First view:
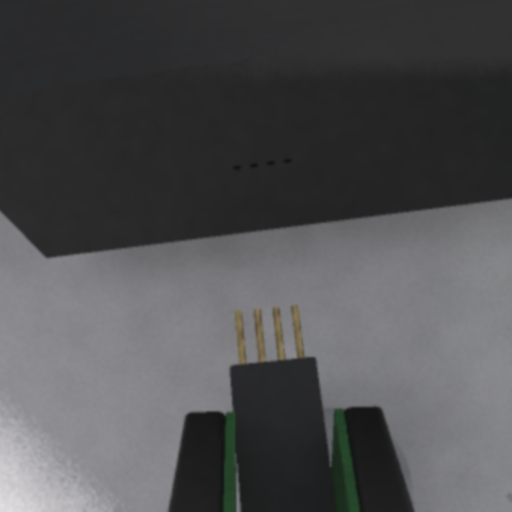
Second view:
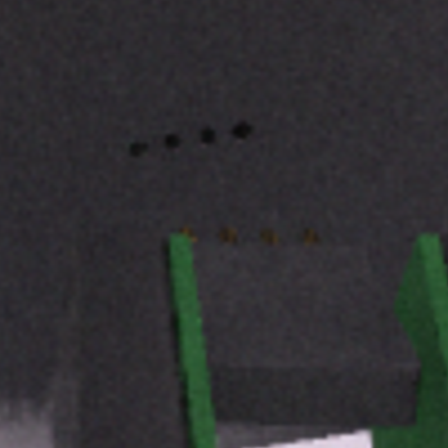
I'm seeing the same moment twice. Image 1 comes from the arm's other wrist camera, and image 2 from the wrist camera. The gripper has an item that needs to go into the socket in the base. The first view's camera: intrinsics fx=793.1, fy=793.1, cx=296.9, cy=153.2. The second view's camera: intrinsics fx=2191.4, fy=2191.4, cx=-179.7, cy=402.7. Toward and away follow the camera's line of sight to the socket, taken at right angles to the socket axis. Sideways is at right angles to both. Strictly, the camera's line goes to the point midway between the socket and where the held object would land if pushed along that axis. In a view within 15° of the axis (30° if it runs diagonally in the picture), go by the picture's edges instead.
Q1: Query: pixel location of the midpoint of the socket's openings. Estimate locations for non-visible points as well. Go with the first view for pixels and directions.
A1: (262, 164)
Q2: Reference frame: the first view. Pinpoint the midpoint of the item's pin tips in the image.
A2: (266, 309)
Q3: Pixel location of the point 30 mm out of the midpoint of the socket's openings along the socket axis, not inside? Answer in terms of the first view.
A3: (274, 361)
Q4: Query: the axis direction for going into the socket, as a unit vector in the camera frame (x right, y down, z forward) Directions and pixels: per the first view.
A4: [-0.08, -0.84, 0.53]
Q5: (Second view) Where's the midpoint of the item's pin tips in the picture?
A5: (247, 234)
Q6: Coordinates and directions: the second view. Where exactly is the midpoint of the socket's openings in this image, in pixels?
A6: (189, 139)
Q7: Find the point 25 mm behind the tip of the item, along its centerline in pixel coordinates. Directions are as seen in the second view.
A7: (299, 372)
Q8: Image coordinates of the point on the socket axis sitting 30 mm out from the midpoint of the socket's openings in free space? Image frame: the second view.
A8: (254, 274)
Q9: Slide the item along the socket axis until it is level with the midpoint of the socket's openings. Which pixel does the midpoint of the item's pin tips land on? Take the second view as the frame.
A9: (199, 138)
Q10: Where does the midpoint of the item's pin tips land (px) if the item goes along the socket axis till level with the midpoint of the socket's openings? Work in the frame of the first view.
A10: (258, 165)
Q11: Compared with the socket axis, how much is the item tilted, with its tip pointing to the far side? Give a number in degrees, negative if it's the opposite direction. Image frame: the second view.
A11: 2
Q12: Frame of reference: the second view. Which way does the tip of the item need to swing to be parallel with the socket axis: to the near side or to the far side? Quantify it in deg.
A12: Near side, 2°
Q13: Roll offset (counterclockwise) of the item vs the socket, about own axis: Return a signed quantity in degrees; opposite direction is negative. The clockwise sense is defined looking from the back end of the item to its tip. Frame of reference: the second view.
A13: -10
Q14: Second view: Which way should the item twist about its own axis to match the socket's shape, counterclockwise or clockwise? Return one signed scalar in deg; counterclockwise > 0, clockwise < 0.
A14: 10
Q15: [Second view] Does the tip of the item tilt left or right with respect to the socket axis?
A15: Right
